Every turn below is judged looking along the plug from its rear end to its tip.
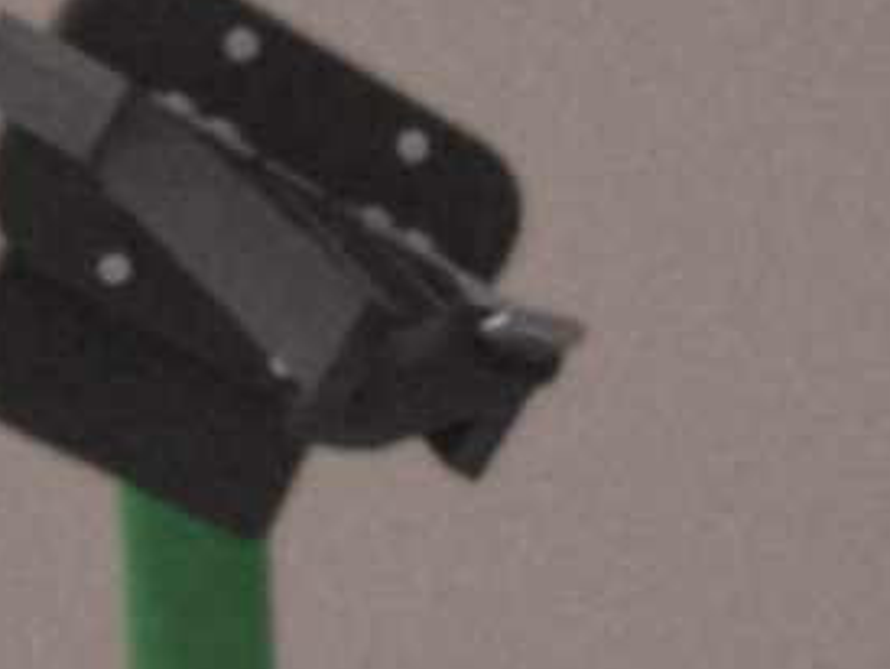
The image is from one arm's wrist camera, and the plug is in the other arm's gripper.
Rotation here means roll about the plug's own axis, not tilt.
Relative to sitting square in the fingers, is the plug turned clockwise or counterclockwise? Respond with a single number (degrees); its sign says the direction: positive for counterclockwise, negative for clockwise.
-16.0

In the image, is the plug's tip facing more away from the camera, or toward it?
toward
